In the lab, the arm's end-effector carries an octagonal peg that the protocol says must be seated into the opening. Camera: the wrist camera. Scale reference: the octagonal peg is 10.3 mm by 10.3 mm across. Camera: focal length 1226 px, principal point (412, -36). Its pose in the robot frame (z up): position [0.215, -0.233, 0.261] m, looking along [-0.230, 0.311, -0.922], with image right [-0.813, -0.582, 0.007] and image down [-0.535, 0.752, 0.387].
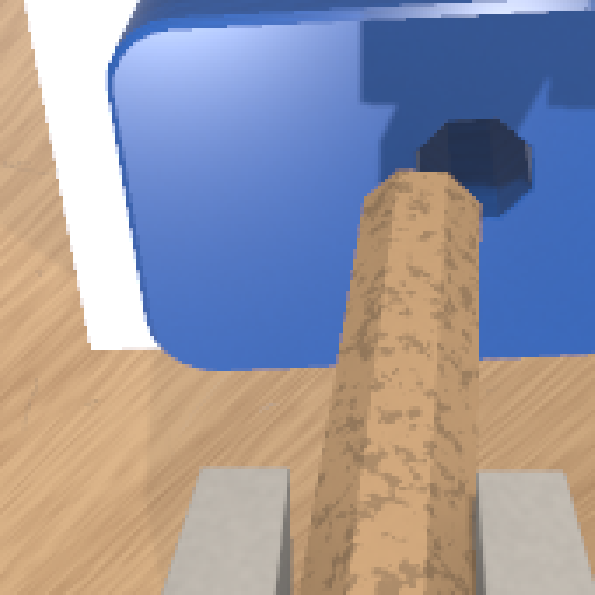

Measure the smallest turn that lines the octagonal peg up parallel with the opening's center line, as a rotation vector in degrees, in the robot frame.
[2, -3, 0]

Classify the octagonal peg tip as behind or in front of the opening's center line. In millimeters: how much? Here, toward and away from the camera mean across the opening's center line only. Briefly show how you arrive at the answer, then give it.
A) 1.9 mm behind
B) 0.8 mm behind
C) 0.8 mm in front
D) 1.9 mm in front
Tip at (422, 215), opening at (474, 171)
Gap along the axis ≈ 5.6 mm
Pushed straight in, it lands at (421, 181)
Its miss has a component of 6.9 px away from the viewer
Scale that way ≈ 9.15 px/mm
Offset = 6.9 / 9.15 = 0.8 mm
Answer: B

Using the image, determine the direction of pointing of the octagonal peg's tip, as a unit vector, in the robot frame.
[-0.05, -0.04, -1.00]

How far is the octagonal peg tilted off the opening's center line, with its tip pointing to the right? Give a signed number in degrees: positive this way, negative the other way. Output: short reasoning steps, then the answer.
Tip at (422, 215)
30 mm back along its center line: (399, 475)
If it were straight, that would be at (428, 473)
The difference has a component of 28.6 px to the left
At about 14.94 px/mm, that's 28.6 / 14.94 = 1.9 mm
Its back end leans asin(1.9 / 30) = 4° that way, so its tip points to the right
Answer: 4

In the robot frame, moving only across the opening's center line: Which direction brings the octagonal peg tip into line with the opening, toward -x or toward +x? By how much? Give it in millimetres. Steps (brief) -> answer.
Move to the right ≈ 5.0 mm, along [-0.77, -0.63, 0.00]
Move away from the viewer ≈ -0.7 mm, along [-0.63, 0.77, 0.00]
x: 5.0 × -0.77 + -0.7 × -0.63 = -3.4 mm
Answer: 3.4 mm -x

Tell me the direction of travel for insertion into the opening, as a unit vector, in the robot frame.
[0.00, 0.00, -1.00]

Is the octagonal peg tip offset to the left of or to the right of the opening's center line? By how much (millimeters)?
5.0 mm left

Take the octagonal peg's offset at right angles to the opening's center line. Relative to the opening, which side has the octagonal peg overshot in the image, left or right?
Left
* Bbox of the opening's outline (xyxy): [416, 120, 532, 220]
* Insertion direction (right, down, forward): [-0.01, -0.39, 0.92]
